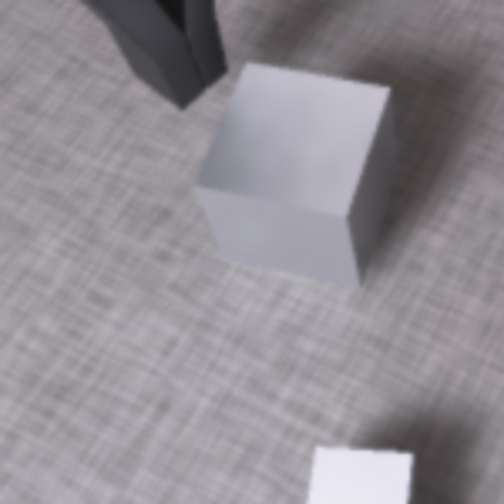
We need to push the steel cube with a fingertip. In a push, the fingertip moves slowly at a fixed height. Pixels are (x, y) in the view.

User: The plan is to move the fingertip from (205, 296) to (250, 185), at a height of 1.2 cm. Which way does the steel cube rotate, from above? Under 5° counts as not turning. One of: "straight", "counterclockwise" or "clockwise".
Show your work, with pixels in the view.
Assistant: In the view, it goes mostly up.
The center of mass is at (304, 176). Projected to the push's height, it's at (309, 195).
The push's line passes left of the center of mass.
Pushing up, left of the center of mass, turns it clockwise.
Answer: clockwise
